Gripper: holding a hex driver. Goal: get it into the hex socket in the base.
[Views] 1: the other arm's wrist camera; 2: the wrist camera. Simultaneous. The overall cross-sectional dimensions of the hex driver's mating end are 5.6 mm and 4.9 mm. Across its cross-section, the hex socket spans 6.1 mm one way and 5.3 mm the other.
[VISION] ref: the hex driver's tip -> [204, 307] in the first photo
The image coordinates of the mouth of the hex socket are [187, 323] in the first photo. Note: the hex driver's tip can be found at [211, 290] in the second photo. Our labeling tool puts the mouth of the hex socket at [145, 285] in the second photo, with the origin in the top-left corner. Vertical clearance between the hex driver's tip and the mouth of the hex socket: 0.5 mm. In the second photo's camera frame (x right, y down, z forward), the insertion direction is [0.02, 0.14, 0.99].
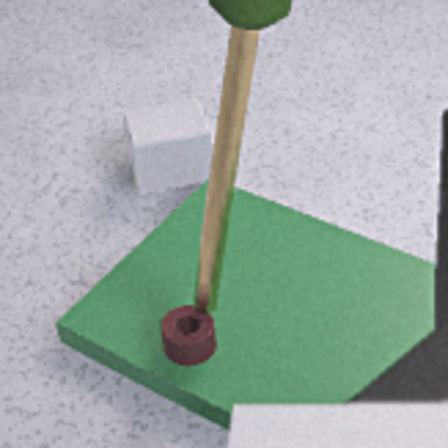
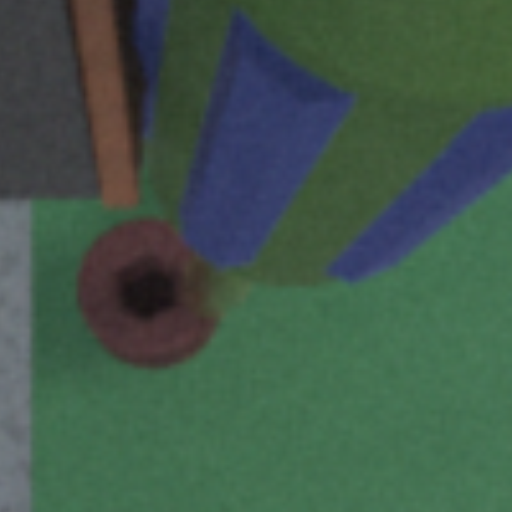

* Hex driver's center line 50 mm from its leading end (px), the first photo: [230, 125]
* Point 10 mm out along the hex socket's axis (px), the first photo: [183, 292]
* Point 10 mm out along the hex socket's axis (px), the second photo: [132, 259]
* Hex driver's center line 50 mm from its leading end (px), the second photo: [253, 212]
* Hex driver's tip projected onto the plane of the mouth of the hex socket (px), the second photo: [212, 291]
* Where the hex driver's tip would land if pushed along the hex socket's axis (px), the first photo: [204, 308]

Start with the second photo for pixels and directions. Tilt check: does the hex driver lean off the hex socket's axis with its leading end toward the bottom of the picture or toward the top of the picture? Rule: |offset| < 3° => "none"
Up

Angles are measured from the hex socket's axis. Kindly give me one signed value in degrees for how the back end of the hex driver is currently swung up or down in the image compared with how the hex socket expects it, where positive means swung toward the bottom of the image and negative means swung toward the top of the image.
+7°

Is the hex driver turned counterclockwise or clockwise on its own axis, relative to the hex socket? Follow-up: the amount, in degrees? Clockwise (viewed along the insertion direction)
Counterclockwise, 15°

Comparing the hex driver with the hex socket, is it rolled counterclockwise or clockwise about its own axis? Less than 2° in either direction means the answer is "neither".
Counterclockwise

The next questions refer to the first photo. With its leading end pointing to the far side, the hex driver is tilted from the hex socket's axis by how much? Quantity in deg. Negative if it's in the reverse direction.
-1

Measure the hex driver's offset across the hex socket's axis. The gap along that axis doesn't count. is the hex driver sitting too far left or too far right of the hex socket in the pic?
too far right
